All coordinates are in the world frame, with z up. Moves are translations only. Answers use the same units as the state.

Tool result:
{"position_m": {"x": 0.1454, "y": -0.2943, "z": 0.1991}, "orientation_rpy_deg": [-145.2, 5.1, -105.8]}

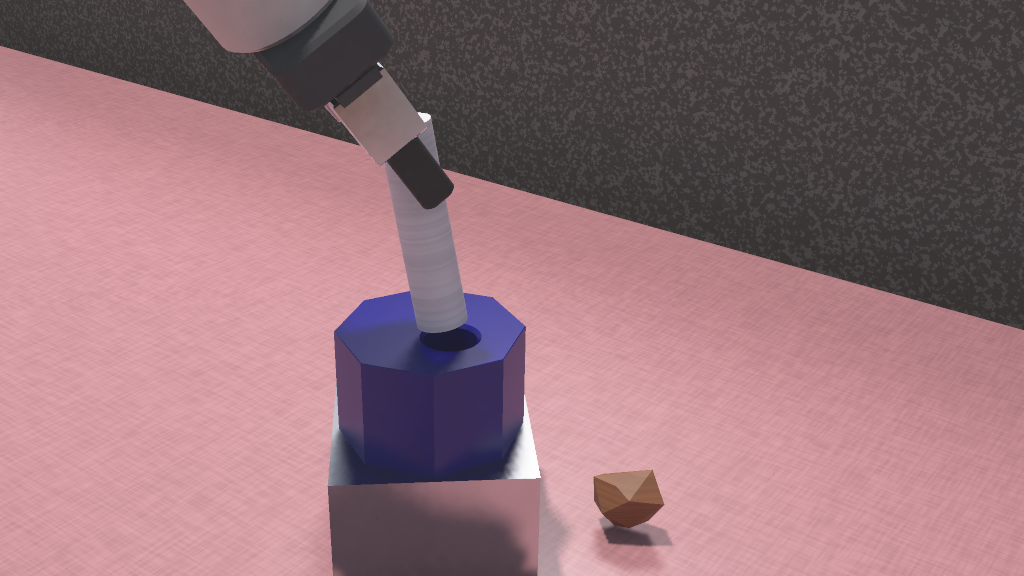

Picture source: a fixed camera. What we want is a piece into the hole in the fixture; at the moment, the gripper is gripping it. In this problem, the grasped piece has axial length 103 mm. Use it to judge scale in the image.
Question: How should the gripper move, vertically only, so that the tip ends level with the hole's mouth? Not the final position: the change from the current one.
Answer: {"x": 0.0000, "y": 0.0000, "z": -0.0082}
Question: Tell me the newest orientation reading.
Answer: [-145.2, 5.1, -105.8]
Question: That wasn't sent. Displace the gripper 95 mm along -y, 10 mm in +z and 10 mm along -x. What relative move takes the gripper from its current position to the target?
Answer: {"x": -0.0100, "y": -0.0950, "z": 0.0100}
